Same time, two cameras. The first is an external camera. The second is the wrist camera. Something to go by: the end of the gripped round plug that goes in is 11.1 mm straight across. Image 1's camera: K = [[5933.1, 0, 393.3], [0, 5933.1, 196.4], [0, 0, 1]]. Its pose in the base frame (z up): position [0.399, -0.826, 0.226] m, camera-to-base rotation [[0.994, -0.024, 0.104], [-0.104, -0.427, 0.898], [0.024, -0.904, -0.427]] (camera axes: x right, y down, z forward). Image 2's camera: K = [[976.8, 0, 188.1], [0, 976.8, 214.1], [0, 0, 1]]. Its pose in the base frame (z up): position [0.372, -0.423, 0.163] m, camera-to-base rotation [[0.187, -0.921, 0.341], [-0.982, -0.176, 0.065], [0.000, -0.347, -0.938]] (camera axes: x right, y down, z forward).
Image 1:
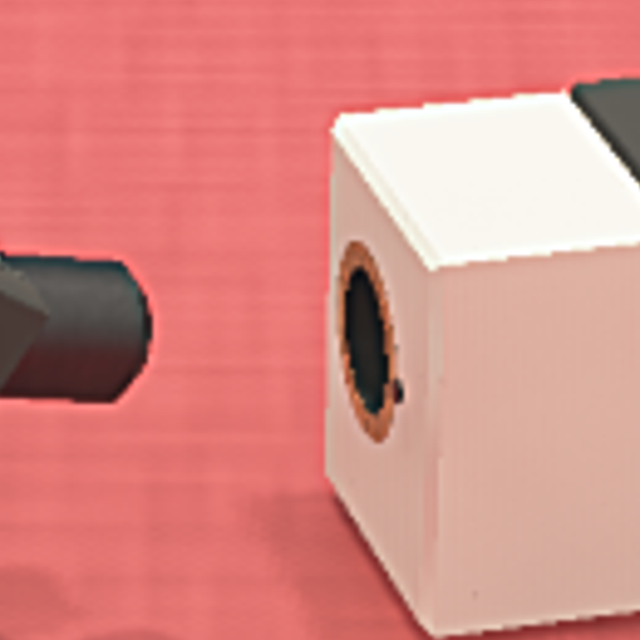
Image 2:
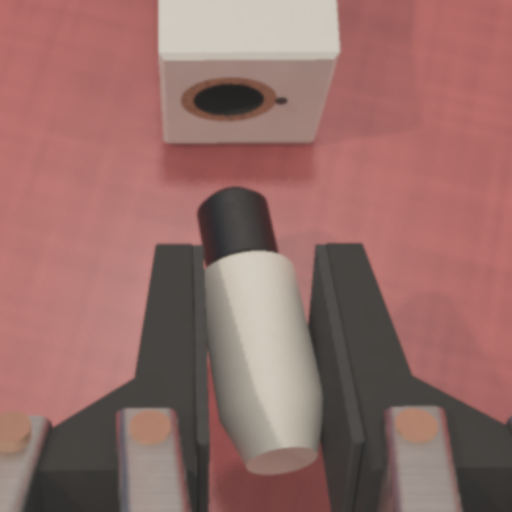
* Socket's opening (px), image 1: (366, 341)
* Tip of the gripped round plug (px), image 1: (129, 333)
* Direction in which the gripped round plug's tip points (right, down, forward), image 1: [0.87, 0.07, 0.48]
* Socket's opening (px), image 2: (228, 100)
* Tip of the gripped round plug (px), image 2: (230, 201)
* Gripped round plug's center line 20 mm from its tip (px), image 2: (252, 314)
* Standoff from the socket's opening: 19.0 mm
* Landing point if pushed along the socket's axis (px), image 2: (227, 91)
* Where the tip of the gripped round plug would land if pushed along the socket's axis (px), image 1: (366, 305)
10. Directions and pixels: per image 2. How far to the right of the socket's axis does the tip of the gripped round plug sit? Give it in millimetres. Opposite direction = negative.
-0.1
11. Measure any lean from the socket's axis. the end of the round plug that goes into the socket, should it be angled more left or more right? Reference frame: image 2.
right
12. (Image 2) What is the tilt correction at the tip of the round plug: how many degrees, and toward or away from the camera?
14° toward the camera
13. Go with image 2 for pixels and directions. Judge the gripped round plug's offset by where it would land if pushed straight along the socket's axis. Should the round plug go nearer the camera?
No
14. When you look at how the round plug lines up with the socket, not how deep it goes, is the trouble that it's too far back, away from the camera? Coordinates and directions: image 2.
No
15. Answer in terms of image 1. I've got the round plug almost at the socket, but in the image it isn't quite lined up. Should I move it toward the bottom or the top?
bottom
